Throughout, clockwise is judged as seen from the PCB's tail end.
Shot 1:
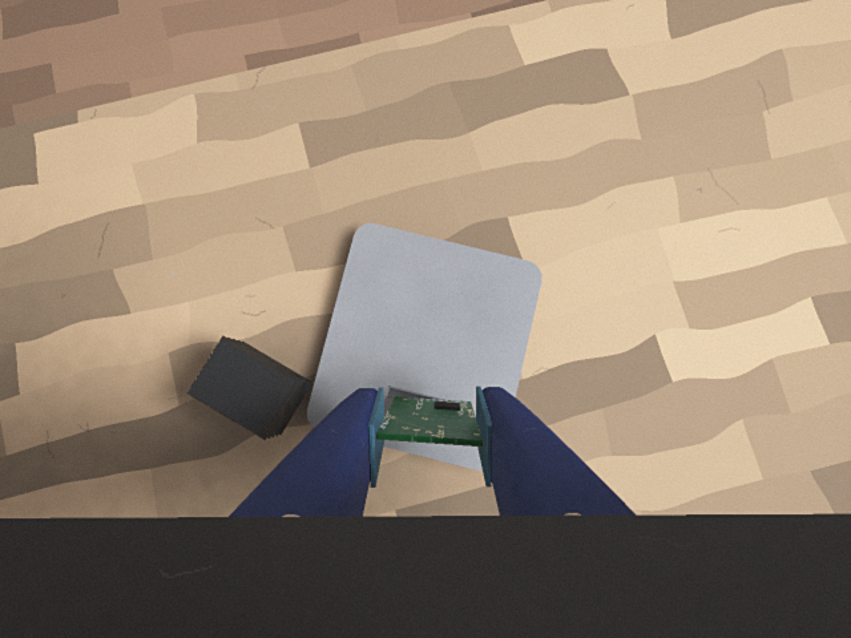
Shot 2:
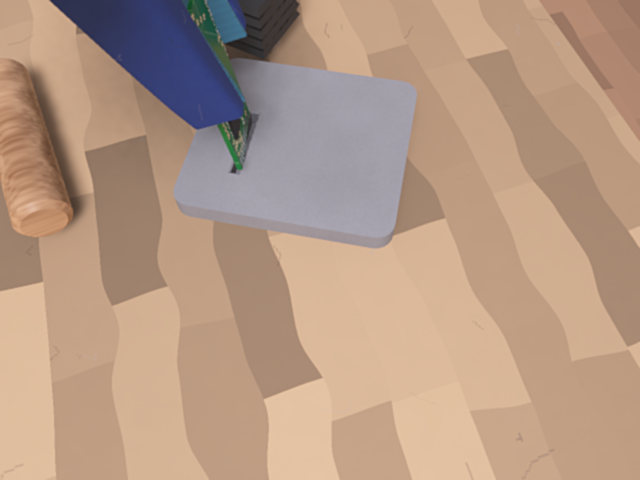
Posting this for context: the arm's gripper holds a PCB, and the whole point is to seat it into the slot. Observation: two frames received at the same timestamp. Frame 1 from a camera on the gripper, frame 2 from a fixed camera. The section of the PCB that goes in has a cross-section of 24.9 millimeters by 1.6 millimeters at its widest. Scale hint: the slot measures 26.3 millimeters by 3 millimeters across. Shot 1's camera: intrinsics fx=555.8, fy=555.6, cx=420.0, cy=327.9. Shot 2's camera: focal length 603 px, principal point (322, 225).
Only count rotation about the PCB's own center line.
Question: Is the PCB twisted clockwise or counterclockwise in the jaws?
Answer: Clockwise
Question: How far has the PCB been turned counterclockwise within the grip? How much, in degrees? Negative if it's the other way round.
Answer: -4
